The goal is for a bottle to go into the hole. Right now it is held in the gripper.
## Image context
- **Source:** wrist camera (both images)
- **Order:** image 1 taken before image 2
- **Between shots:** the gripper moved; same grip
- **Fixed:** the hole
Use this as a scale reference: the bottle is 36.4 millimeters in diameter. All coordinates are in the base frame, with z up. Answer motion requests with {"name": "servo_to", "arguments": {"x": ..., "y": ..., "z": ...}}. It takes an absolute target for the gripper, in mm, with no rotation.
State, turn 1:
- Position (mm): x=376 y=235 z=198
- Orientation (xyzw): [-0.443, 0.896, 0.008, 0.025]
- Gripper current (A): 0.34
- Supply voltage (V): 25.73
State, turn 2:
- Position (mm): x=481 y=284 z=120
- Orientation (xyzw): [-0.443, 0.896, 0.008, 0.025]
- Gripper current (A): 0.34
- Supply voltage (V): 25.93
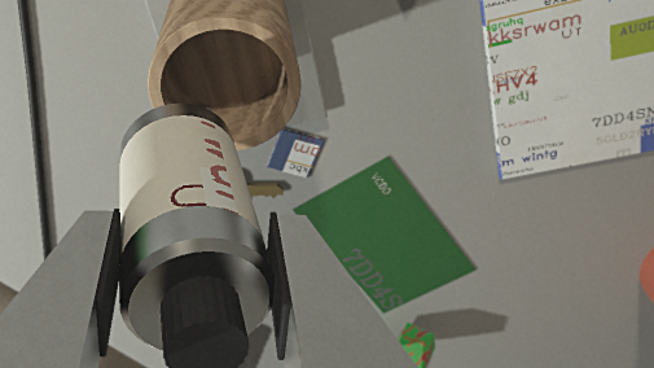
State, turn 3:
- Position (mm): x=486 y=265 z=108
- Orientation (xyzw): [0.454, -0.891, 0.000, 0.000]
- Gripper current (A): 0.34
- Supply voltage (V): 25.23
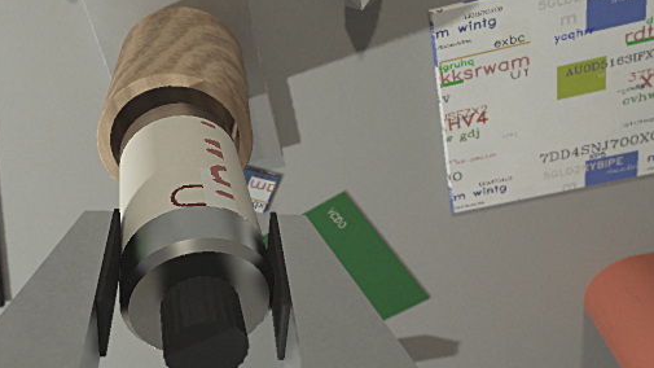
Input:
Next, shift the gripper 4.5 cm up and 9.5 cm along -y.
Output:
{"name": "servo_to", "arguments": {"x": 486, "y": 170, "z": 153}}
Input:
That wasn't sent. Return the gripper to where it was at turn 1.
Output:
{"name": "servo_to", "arguments": {"x": 376, "y": 235, "z": 198}}
